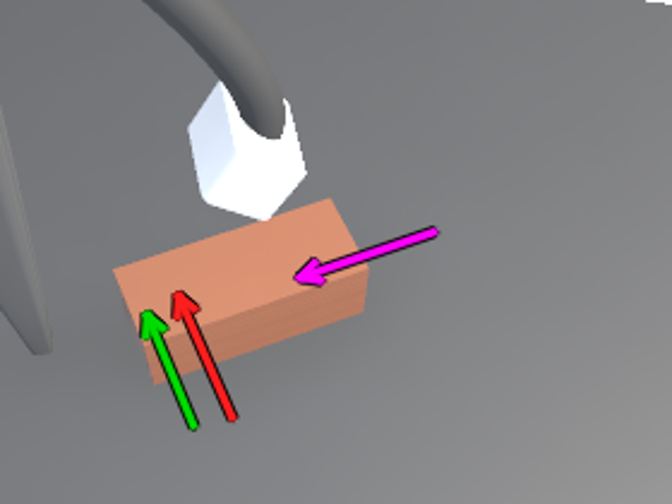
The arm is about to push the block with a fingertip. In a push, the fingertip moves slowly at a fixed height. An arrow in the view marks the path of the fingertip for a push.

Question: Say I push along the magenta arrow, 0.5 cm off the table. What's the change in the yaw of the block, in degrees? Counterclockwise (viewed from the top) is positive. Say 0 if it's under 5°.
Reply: 0
